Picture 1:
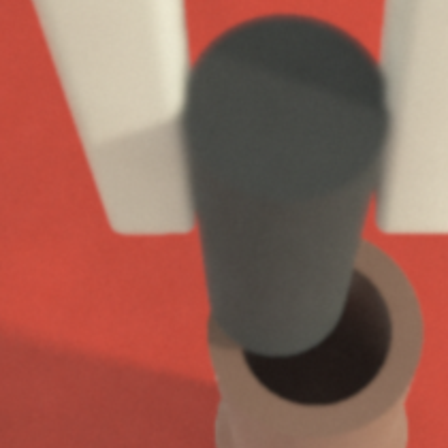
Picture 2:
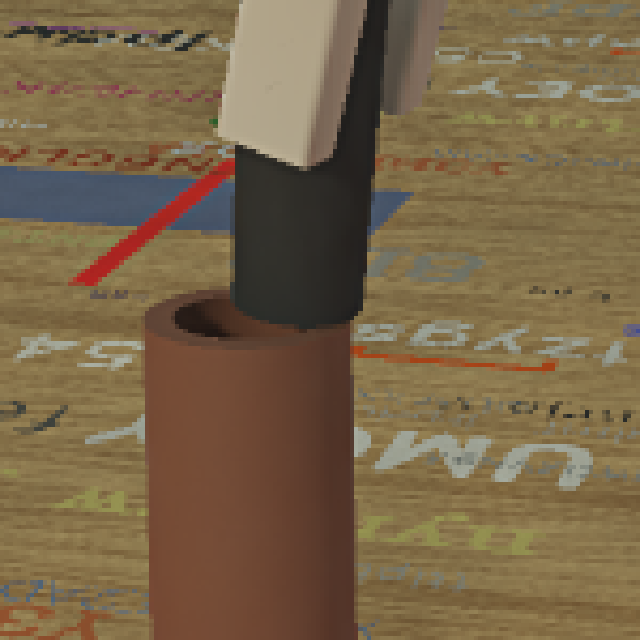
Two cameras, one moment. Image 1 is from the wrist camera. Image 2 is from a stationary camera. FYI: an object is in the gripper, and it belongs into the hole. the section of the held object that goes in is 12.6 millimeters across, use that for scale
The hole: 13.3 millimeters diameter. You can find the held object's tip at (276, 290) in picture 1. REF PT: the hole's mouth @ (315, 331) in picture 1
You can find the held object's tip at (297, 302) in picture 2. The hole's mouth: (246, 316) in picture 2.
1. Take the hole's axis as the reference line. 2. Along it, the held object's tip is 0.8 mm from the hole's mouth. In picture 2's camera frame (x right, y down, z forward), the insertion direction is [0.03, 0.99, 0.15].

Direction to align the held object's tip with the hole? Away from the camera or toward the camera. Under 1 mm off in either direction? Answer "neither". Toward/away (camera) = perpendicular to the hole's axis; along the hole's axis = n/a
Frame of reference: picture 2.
Toward

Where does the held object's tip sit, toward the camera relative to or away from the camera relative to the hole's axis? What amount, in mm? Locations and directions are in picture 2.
1.5 mm away

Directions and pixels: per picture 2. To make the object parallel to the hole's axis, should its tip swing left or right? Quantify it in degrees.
4° right

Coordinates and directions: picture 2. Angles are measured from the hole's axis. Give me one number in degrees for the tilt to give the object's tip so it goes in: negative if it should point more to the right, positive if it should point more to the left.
-4°

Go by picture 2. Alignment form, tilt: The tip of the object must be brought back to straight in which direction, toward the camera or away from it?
The tip must be brought back 5° toward the camera.

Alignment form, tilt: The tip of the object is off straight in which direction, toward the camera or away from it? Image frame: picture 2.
The tip is off straight by 5° away from the camera.

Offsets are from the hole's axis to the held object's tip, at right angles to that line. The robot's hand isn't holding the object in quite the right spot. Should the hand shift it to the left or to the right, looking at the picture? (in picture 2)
It should shift it to the left.

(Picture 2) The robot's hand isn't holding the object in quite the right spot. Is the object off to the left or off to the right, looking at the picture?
It's off to the right.

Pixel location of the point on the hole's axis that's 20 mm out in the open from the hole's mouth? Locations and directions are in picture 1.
(318, 260)

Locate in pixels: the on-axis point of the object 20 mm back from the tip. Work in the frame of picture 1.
(282, 185)

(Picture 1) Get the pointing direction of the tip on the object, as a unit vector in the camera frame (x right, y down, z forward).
[-0.05, 0.26, 0.96]

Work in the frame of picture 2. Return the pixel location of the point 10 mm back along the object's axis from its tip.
(303, 196)

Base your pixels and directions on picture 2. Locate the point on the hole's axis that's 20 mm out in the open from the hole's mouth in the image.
(241, 96)

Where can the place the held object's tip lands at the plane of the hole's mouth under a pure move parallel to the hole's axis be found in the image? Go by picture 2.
(297, 310)

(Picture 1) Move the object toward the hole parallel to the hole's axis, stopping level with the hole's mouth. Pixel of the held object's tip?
(276, 293)

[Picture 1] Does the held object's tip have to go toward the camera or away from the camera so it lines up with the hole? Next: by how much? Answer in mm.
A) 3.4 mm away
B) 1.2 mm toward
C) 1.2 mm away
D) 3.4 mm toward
D

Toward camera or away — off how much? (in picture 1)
3.4 mm away from the camera.

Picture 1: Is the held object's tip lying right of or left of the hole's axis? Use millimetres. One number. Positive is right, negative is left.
-3.3

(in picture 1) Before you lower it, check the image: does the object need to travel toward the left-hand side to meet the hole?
No

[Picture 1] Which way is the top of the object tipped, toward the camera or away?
away

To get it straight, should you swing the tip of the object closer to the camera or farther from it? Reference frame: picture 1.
farther
